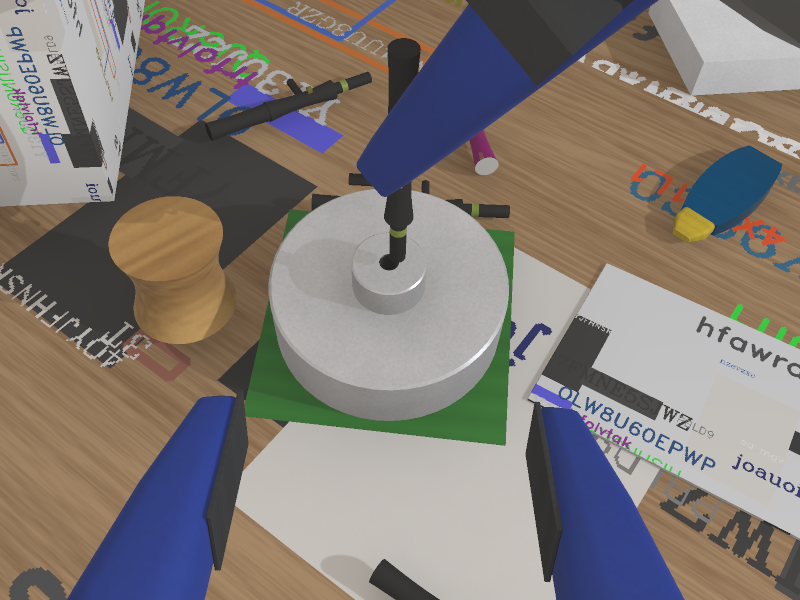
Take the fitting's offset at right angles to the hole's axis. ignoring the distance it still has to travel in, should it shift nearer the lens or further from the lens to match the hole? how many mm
further from the lens, 1.0 mm
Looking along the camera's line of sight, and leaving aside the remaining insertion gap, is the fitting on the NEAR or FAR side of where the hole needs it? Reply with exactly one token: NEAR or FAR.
NEAR
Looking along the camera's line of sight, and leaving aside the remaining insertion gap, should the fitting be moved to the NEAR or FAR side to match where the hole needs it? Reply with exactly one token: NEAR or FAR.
FAR
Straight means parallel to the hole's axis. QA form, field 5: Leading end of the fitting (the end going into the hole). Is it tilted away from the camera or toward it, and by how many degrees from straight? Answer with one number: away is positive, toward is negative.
-4°
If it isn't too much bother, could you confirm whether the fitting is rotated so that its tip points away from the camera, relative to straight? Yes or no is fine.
No
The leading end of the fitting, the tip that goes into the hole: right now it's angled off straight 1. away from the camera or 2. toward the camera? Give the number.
2
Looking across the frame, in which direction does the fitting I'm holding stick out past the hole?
To the right.
